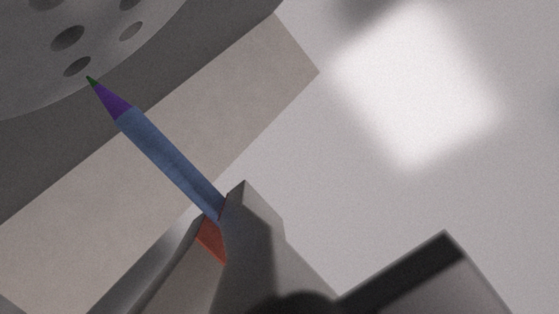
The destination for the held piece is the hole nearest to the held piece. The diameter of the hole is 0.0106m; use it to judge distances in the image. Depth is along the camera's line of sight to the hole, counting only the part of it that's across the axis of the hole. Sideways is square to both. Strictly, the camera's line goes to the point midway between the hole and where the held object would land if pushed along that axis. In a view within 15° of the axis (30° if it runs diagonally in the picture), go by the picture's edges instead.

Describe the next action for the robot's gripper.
It's lined up and straight, so push it straight in.
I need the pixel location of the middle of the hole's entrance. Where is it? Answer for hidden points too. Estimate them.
(77, 66)
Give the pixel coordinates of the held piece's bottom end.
(86, 76)
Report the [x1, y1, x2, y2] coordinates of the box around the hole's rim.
[63, 56, 90, 77]
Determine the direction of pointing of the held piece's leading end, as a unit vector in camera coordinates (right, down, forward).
[-0.64, -0.73, -0.24]
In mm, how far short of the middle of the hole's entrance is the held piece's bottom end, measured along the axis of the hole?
4.1 mm
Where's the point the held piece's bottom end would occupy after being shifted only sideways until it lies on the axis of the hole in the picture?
(86, 76)
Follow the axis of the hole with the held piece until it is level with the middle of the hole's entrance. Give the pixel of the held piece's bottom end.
(77, 66)
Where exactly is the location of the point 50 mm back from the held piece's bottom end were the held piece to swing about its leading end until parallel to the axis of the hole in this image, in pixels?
(191, 181)
